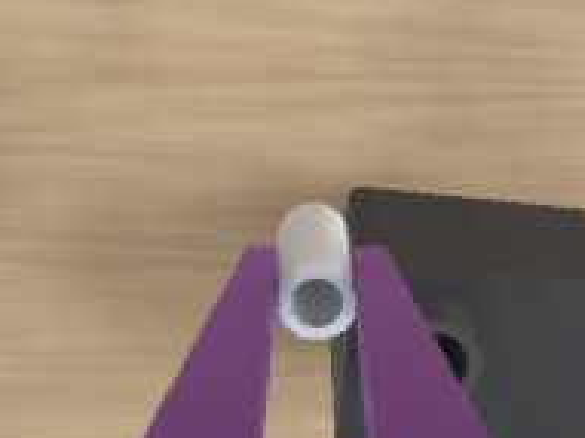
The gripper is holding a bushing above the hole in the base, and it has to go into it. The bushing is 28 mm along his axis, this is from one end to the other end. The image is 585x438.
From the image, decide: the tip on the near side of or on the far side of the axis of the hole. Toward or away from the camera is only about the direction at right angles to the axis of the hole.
near side
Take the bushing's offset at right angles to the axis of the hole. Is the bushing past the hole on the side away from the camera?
No
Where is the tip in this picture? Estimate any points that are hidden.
(312, 235)
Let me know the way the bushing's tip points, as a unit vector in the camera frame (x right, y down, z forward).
[-0.03, -0.28, 0.96]
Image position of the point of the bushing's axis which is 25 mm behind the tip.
(316, 293)
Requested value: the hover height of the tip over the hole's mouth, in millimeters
2.4 mm
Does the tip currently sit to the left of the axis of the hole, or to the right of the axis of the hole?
left
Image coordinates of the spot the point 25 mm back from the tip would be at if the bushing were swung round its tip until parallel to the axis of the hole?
(313, 293)
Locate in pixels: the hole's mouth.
(433, 365)
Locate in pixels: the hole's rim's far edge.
(437, 395)
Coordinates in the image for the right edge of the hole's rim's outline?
(467, 359)
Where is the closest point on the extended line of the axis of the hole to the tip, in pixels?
(434, 371)
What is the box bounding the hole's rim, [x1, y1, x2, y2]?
[398, 333, 467, 396]
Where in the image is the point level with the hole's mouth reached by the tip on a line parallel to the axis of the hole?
(312, 231)
